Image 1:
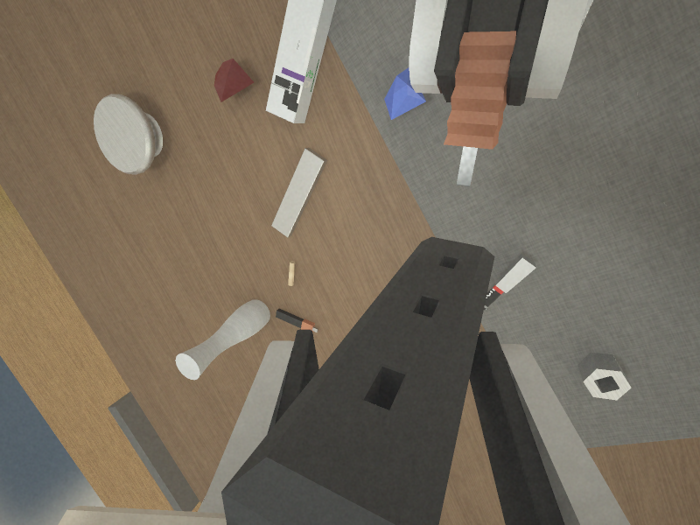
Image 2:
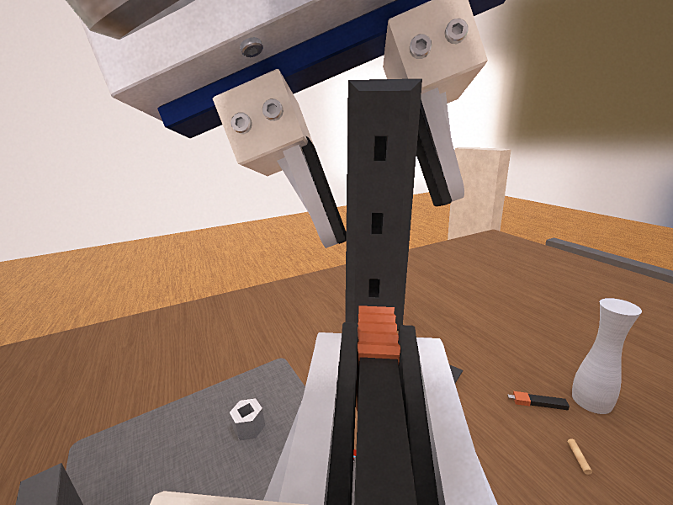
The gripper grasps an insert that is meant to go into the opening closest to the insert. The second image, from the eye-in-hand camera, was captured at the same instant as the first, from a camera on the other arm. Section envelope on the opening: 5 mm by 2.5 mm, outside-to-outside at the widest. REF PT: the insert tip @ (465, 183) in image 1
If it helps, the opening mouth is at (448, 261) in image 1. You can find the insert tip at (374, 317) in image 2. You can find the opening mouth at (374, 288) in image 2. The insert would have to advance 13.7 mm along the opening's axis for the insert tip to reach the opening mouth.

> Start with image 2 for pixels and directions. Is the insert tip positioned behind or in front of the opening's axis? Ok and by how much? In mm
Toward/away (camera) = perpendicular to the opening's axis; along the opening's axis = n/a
0 mm
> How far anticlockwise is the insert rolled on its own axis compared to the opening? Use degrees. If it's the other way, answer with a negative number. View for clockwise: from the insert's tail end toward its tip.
0
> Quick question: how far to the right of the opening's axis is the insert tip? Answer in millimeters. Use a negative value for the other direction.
0
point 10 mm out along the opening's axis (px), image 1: (459, 206)
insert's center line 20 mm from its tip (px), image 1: (494, 34)
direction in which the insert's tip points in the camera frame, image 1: [-0.05, 0.90, 0.42]
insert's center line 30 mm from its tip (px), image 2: (379, 445)
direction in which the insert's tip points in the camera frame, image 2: [0.09, -0.34, 0.94]
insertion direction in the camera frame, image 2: [0.09, -0.34, 0.94]
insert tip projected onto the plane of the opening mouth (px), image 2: (373, 288)
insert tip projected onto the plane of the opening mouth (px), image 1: (449, 261)
